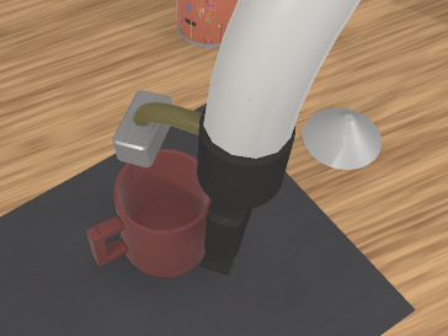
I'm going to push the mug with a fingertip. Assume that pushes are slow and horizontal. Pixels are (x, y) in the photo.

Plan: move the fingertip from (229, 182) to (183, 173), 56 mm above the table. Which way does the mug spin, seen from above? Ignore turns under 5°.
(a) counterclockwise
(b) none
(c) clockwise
a

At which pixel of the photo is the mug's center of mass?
(158, 221)

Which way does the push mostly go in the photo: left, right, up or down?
left
